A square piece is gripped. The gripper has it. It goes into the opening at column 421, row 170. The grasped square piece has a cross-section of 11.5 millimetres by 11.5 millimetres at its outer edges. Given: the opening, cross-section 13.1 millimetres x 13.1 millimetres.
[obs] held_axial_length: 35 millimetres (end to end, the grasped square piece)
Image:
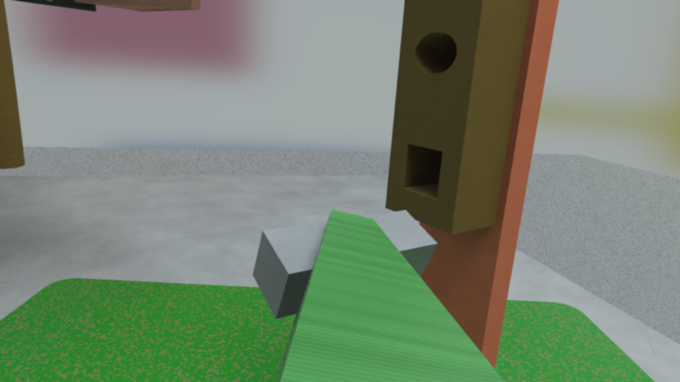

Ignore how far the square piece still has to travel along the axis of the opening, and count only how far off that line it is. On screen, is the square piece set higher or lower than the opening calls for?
lower

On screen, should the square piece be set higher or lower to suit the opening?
higher

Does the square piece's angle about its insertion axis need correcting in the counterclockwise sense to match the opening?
Yes.

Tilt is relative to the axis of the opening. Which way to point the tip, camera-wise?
Away from the camera.

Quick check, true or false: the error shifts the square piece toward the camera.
True

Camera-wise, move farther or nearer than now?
Farther

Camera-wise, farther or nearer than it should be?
Nearer
